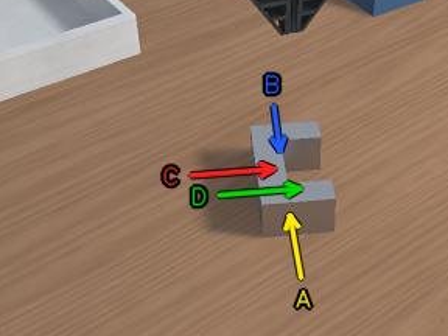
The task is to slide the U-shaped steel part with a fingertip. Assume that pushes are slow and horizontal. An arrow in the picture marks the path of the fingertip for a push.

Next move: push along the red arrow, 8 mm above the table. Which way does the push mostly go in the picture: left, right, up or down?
right

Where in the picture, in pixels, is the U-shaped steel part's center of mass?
(284, 177)

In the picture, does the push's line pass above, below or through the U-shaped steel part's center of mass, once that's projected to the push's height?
Above it

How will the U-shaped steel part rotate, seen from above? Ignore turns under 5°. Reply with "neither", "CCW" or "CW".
CW
